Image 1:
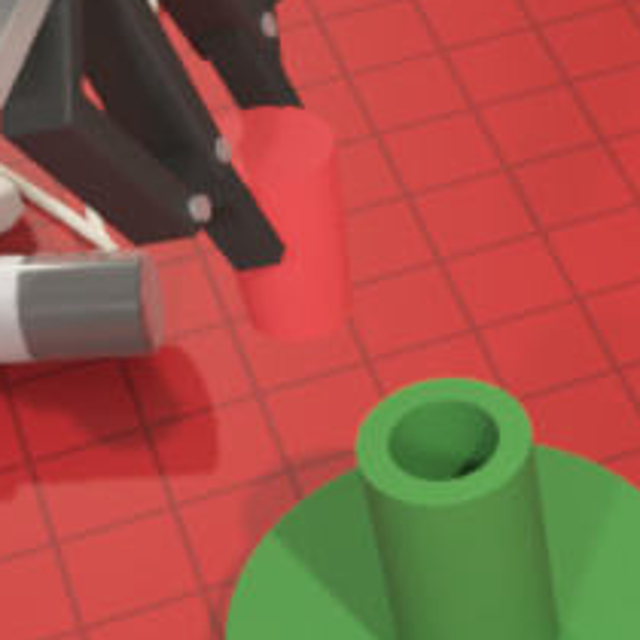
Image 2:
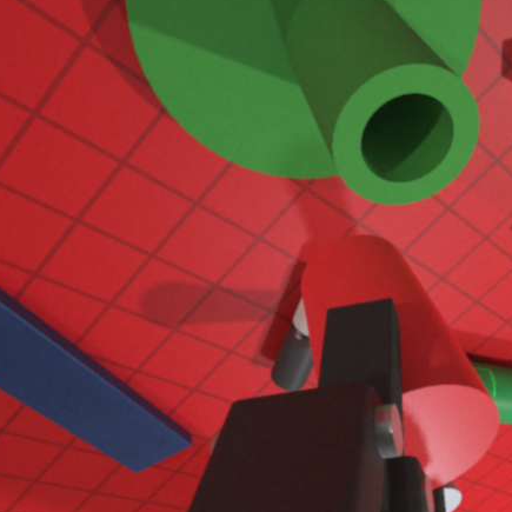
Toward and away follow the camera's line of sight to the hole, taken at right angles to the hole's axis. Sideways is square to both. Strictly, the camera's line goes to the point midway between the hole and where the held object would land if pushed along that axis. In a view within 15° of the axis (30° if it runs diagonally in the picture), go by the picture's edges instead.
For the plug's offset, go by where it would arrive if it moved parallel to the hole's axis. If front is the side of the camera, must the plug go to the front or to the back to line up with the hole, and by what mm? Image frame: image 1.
To the front, 7.6 mm.

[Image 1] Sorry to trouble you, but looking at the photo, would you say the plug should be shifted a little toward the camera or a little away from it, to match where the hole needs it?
toward

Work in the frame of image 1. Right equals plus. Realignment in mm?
23.1 mm

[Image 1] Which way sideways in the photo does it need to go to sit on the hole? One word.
right

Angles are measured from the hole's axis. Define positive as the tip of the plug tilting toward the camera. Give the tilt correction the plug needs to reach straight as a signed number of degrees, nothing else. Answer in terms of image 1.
-2

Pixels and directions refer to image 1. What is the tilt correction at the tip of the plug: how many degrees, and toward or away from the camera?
2° away from the camera

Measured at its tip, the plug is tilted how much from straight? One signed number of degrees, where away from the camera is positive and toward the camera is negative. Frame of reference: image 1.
-2°
